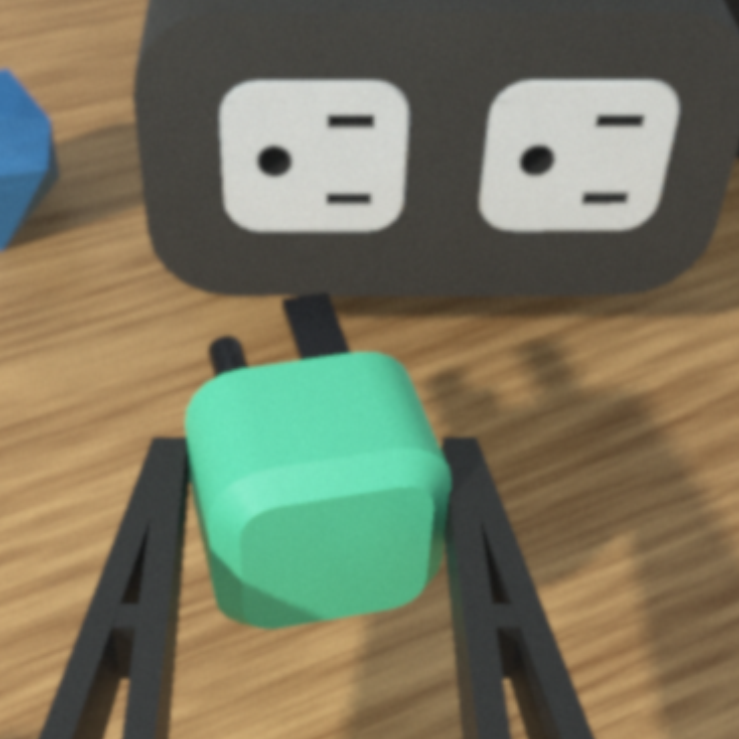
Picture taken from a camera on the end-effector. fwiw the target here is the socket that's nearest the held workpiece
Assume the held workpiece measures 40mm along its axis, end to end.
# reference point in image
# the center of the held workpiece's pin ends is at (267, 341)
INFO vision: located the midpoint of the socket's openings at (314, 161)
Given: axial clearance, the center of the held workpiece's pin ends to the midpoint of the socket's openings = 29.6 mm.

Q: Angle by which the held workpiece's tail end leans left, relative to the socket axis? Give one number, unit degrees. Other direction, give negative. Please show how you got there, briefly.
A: Tip at (267, 341)
30 mm back along its center line: (316, 497)
If it were straight, that would be at (262, 500)
The difference has a component of 53.9 px right
At about 8.39 px/mm, that's 53.9 / 8.39 = 6.4 mm
Its tail end leans asin(6.4 / 30) = 12° that way, so its tip points left
So: -12
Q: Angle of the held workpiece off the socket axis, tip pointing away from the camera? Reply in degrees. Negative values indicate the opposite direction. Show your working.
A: If it were straight, the held workpiece would be seen about 39° from end-on
It's seen about 40° from end-on
Its tail end leans 40 - 39 = 1° farther from the camera, so its tip points closer to the camera
So: -1
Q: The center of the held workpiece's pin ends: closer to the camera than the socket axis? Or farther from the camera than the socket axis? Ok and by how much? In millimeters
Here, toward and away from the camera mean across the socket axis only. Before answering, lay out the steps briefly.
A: Tip at (267, 341), socket at (314, 161)
Gap along the axis ≈ 29.6 mm
Pushed straight in, it lands at (270, 217)
Its miss has a component of 57.0 px farther from the camera
Scale that way ≈ 5.86 px/mm
Offset = 57.0 / 5.86 = 9.7 mm
So: Farther, 9.7 mm
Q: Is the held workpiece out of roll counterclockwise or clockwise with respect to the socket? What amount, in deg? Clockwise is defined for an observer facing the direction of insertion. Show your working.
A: Across its tip, its midline runs from (207, 349) to (326, 332)
Matched to the socket, that would run from (207, 349) to (326, 332)
So it's rolled about 0°
So: 0°
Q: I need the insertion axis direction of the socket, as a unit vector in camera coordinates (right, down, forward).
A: [-0.01, -0.72, 0.69]
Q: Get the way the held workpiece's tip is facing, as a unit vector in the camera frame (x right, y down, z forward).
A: [-0.22, -0.71, 0.67]
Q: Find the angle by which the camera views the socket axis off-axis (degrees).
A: 31°
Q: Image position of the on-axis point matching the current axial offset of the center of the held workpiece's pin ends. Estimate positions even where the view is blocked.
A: (316, 282)
